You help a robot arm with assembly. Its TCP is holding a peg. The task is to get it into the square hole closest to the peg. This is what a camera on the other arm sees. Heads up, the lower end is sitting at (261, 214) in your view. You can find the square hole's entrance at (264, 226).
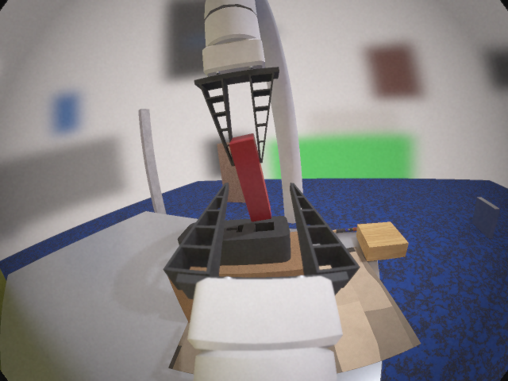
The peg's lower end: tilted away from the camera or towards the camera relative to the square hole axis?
away
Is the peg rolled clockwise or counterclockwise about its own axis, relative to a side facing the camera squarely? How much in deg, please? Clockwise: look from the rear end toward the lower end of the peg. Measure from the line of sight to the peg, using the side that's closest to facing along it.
8 degrees clockwise
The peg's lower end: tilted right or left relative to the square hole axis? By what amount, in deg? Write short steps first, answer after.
Lower end at (261, 214)
50 mm back along its center line: (252, 179)
If it were straight, that would be at (257, 175)
The difference has a component of 4.8 px left
At about 0.87 px/mm, that's 4.8 / 0.87 = 5.5 mm
Its rear end leans asin(5.5 / 50) = 6° that way, so its lower end points right
So: 6 degrees right
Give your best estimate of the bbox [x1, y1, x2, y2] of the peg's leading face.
[252, 207, 270, 221]
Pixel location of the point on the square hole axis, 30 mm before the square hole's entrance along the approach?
(261, 204)
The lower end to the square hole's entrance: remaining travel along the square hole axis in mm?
15.0 mm
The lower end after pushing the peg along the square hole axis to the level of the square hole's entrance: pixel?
(262, 225)
